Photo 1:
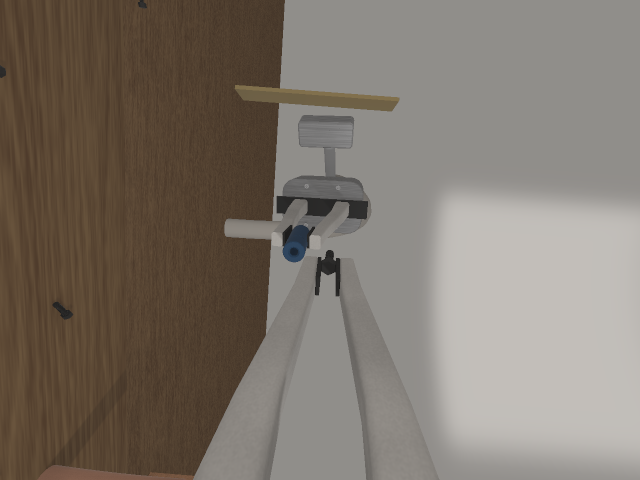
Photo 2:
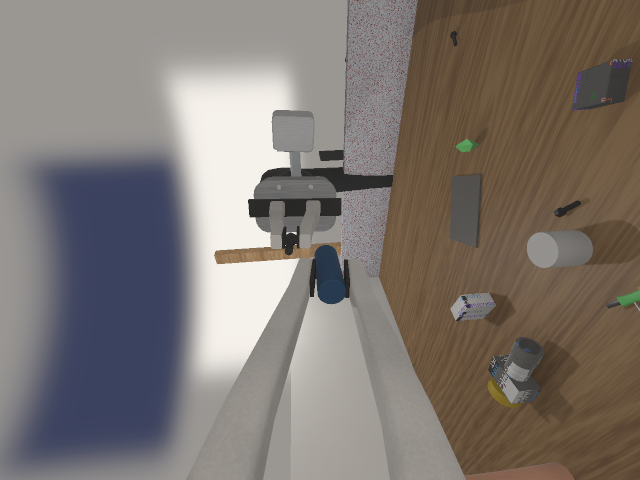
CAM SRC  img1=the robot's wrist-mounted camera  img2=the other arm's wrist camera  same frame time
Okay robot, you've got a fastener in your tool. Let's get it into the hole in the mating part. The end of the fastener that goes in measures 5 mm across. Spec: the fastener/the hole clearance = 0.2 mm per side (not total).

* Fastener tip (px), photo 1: (329, 253)
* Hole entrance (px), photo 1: (293, 252)
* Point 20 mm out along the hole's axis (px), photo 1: (288, 265)
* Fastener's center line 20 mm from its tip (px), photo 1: (328, 266)
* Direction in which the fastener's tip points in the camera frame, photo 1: [0.07, -0.31, 0.95]
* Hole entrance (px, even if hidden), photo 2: (325, 255)
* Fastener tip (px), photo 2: (288, 251)
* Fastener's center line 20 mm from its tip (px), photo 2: (290, 238)
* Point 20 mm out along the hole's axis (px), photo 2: (323, 241)
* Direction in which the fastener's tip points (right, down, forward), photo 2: [0.03, 0.40, -0.92]
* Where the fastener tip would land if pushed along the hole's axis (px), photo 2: (288, 253)
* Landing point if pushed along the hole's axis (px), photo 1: (329, 251)
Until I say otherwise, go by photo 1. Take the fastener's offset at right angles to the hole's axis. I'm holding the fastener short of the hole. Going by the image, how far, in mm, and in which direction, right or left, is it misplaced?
21.8 mm, right
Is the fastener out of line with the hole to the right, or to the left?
right
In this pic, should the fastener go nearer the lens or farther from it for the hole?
Farther
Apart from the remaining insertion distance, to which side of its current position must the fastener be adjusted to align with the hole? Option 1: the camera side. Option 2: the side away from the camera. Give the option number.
2
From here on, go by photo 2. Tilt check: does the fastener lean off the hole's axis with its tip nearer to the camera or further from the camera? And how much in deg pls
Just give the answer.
0°
